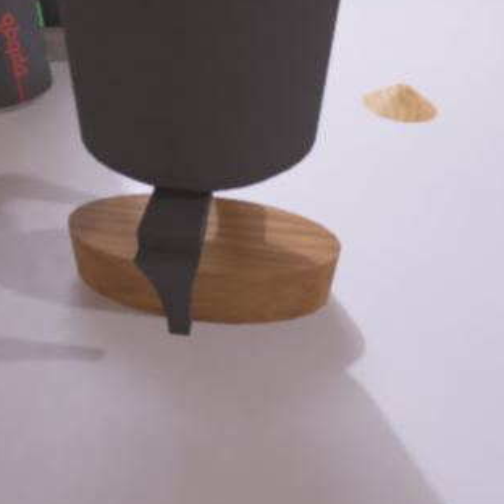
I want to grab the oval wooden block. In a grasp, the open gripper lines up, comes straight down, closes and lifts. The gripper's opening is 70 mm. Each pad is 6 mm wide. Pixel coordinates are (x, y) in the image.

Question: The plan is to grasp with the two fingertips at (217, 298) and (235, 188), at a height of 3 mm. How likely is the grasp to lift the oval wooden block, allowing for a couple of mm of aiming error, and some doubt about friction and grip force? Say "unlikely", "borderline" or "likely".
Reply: unlikely
